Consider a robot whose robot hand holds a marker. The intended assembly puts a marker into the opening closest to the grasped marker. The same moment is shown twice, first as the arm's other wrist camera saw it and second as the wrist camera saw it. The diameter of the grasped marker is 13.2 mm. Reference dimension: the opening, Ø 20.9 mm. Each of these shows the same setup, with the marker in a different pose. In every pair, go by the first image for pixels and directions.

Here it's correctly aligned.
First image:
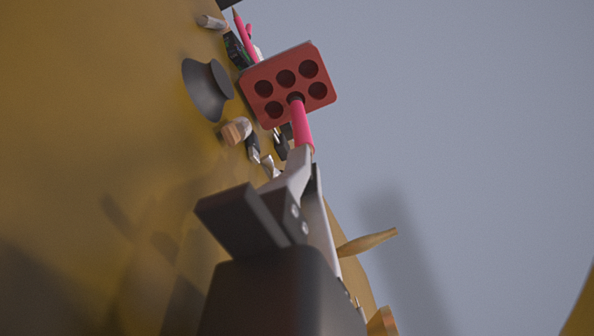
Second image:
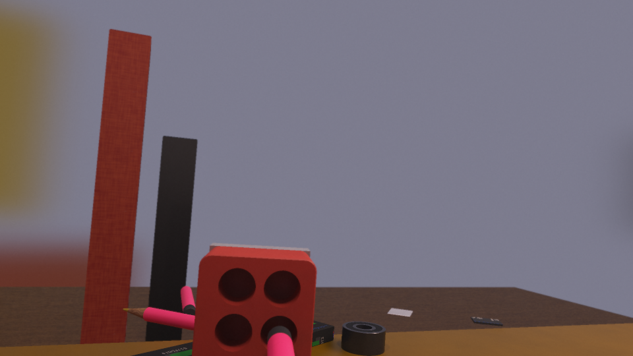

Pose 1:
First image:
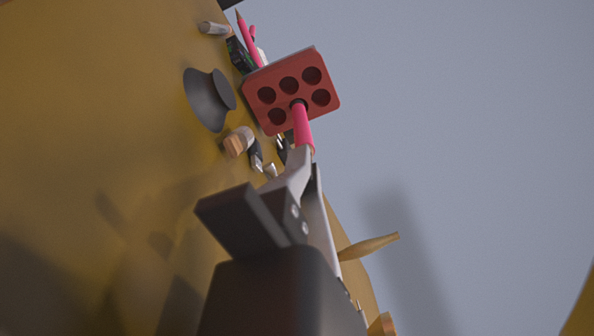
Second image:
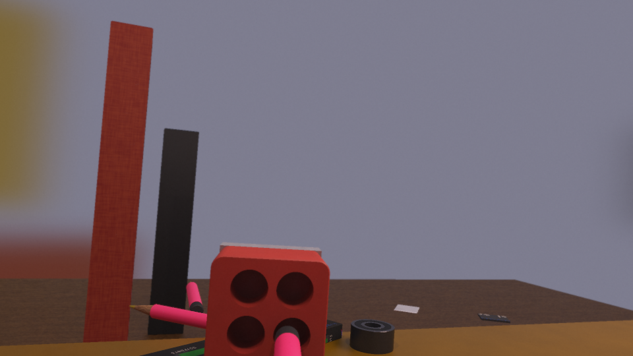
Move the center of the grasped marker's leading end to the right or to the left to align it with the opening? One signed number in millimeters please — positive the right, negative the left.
0.7

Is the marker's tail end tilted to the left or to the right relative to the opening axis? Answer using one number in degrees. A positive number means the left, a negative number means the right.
0
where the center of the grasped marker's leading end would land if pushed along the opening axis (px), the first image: (297, 105)
